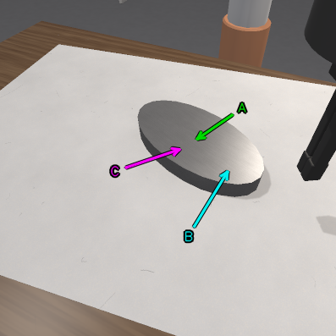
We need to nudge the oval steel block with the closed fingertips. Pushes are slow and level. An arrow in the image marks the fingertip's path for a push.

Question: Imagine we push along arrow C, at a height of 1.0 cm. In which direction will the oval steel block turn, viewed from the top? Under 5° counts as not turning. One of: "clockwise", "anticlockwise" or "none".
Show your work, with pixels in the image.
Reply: The push goes from (126, 167) to (179, 149).
In the image, it goes mostly right.
The center of mass is at (195, 142).
The push's line passes through the center of mass.
Pushing right, through the center of mass, slides it with almost no turn.
Answer: none
